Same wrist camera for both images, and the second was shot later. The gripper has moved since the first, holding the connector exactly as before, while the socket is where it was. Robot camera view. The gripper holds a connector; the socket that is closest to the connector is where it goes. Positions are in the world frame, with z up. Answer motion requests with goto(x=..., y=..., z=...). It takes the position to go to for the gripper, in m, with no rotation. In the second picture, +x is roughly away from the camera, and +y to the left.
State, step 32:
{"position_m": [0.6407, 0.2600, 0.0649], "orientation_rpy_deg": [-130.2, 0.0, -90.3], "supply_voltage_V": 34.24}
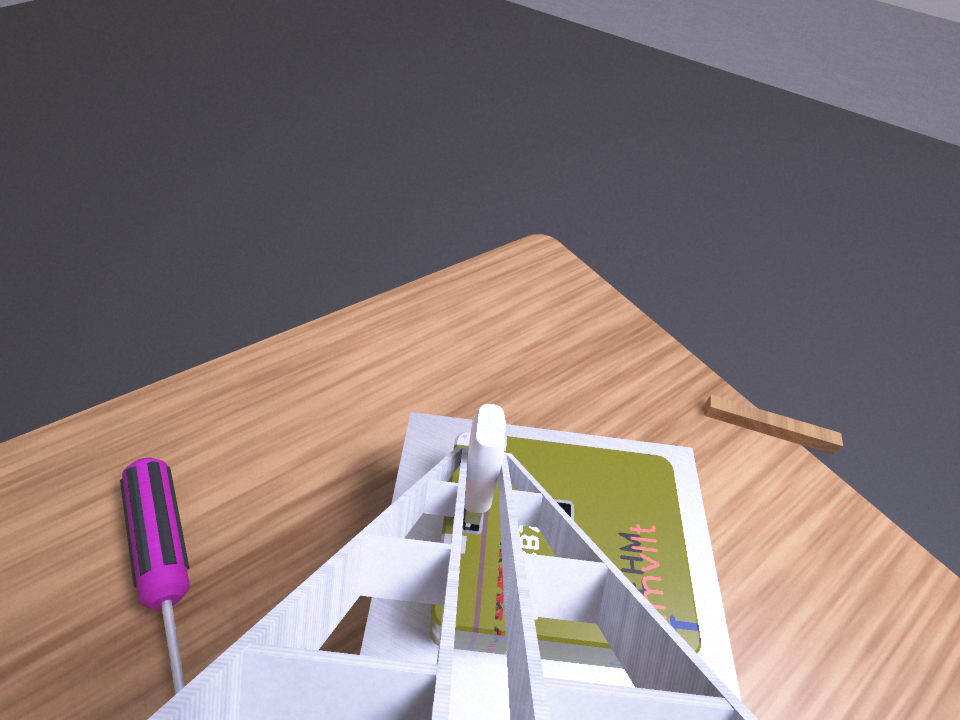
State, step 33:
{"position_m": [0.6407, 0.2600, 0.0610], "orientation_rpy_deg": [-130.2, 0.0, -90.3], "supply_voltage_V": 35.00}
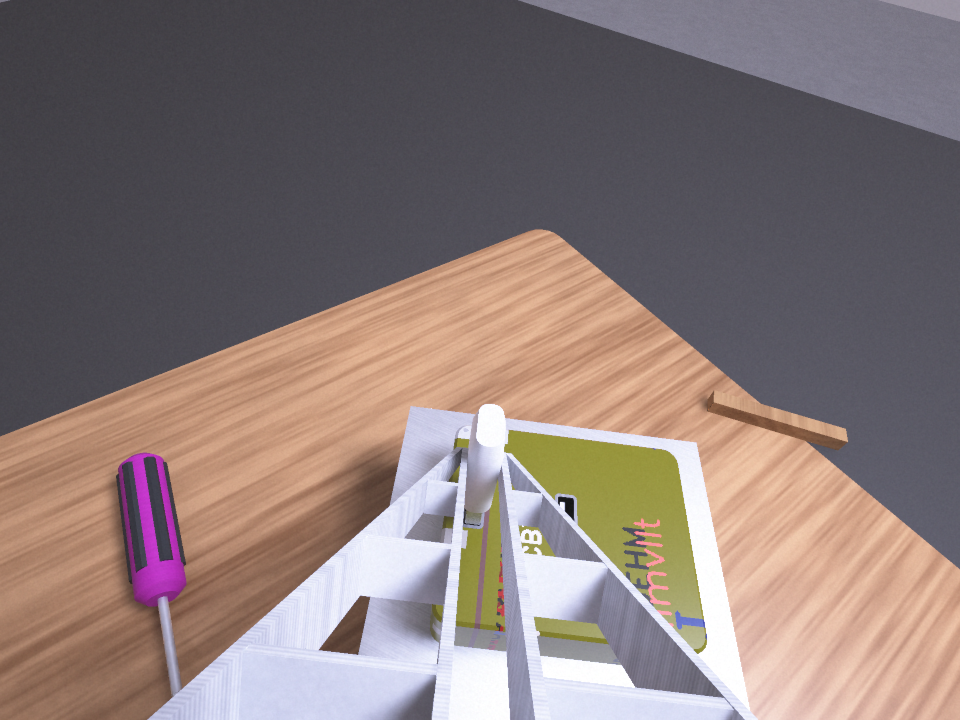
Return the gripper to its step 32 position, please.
goto(x=0.6407, y=0.2600, z=0.0649)
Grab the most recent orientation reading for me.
[-130.2, 0.0, -90.3]
